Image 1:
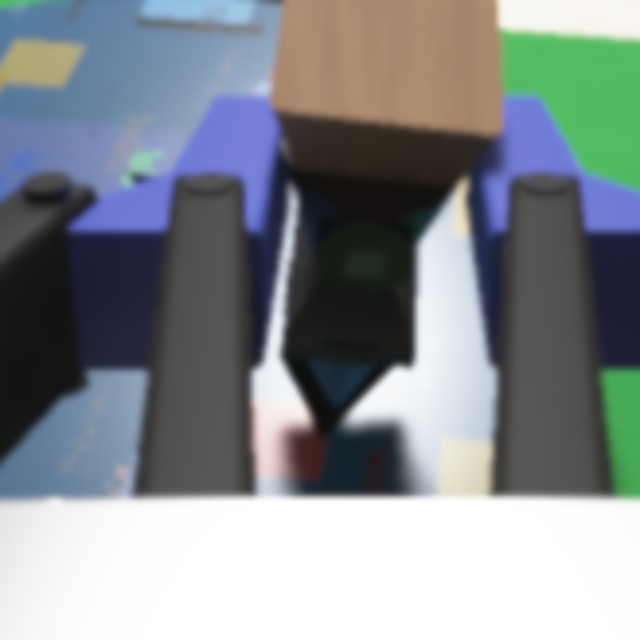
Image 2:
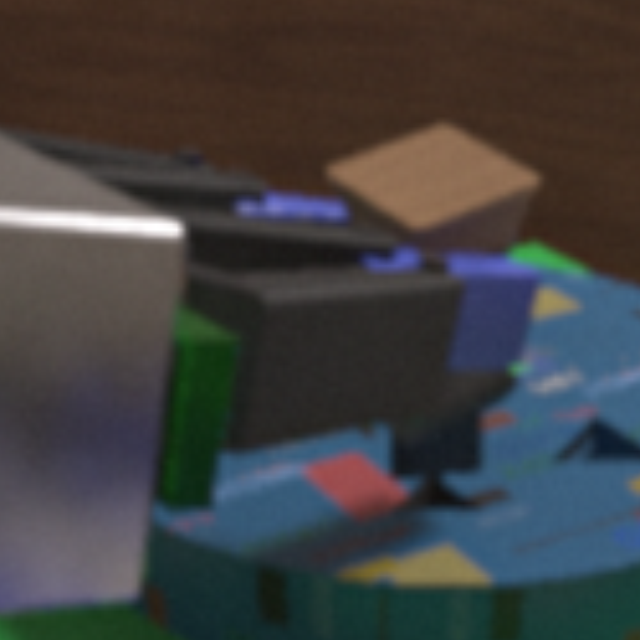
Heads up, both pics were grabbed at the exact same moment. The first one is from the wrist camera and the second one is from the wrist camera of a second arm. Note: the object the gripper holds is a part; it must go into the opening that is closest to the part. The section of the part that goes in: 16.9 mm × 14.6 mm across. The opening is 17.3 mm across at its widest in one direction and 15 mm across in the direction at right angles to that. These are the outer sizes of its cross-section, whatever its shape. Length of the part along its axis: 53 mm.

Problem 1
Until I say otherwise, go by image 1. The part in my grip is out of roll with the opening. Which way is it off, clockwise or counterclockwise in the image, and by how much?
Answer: Counterclockwise, by 5°.
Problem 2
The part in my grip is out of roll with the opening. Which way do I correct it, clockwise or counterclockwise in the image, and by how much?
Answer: Clockwise, by 5°.
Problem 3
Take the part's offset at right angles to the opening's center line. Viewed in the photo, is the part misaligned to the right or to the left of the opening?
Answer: Right
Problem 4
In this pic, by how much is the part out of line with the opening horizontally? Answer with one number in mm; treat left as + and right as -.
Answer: -1.2 mm
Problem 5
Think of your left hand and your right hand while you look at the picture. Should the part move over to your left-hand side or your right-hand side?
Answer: It should move over to the left-hand side.
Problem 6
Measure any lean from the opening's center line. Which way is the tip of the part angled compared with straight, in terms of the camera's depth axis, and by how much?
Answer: Away from the camera, 8°
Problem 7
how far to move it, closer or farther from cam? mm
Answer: farther, 1.9 mm
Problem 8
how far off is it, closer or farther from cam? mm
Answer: closer, 1.9 mm
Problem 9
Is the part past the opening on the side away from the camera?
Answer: No
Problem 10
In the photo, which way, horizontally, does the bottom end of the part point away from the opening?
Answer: Left
